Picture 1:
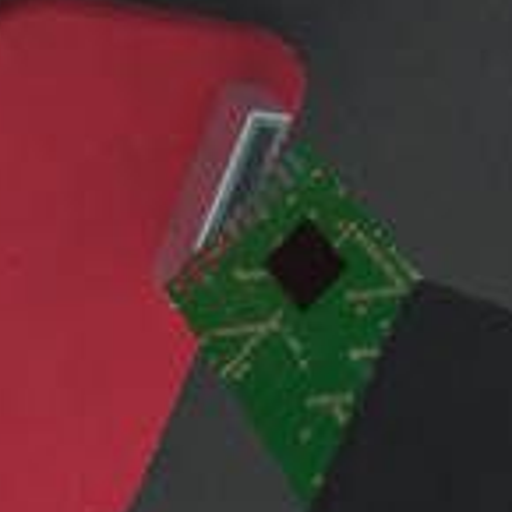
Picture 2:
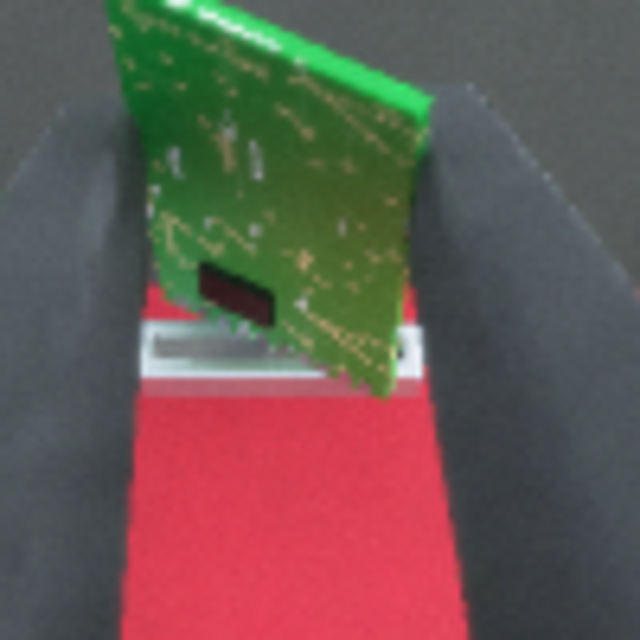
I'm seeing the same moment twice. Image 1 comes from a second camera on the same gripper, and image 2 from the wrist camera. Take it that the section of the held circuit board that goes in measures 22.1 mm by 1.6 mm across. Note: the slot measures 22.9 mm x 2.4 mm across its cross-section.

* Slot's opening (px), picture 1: (232, 214)
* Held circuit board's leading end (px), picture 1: (235, 215)
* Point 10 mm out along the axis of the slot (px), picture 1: (271, 266)
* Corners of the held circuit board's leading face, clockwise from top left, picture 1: (298, 138), (307, 145), (172, 290), (162, 285)
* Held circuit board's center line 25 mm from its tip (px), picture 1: (341, 354)
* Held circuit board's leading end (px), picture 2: (278, 344)
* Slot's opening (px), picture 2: (279, 348)
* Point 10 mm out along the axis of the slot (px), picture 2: (278, 315)
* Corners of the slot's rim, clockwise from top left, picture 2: (152, 334), (406, 336), (406, 361), (151, 359)
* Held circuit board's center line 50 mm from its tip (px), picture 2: (269, 144)
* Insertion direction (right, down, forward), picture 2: [-0.05, 0.37, 0.93]
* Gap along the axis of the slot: 0.2 mm
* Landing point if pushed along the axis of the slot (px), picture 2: (278, 344)
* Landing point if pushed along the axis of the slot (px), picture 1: (234, 214)
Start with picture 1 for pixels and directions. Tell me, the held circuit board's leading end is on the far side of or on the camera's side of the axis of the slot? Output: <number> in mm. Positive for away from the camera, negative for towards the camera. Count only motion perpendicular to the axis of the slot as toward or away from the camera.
0.2
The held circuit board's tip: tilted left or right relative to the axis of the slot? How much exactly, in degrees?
0.0 degrees
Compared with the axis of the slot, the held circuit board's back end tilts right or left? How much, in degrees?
0.0 degrees
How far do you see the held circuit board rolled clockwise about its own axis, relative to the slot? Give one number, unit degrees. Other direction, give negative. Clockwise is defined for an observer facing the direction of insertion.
25.0
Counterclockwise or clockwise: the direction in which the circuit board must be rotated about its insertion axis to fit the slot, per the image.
counterclockwise
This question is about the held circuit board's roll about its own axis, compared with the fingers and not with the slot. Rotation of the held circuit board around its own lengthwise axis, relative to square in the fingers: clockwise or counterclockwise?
Clockwise
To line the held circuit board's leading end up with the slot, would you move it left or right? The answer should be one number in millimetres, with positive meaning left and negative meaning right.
0.3
